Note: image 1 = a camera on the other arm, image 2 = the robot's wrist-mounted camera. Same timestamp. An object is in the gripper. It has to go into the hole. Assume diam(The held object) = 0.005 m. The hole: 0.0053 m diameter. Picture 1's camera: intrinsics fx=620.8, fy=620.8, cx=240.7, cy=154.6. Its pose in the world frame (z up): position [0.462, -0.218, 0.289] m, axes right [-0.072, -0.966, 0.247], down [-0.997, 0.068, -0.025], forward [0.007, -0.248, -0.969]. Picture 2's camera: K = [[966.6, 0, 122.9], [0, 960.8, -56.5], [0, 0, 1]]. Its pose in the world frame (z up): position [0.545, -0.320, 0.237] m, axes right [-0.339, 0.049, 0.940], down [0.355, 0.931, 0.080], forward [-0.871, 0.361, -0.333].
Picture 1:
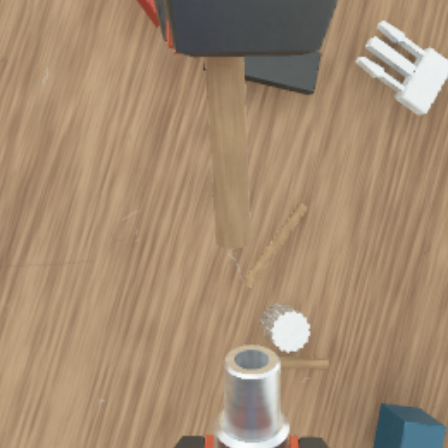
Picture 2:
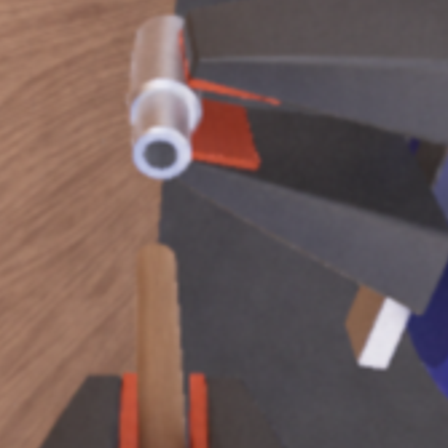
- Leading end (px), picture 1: [233, 240]
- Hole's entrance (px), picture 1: [251, 359]
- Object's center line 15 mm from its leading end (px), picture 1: [228, 139]
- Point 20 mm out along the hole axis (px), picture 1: [252, 235]
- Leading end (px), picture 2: [155, 259]
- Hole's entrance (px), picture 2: [160, 154]
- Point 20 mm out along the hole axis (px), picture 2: [155, 244]
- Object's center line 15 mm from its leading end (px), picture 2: [158, 353]
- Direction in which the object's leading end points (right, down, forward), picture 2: [0.01, -0.41, 0.91]
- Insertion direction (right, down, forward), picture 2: [0.07, -0.36, 0.93]
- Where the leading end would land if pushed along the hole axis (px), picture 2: [160, 170]
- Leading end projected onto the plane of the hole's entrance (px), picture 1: [234, 361]
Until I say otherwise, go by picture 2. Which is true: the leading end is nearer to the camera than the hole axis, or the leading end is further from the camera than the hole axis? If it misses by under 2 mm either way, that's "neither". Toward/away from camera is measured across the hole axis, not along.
Further
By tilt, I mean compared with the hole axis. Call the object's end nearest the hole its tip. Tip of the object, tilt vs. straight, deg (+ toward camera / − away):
3°
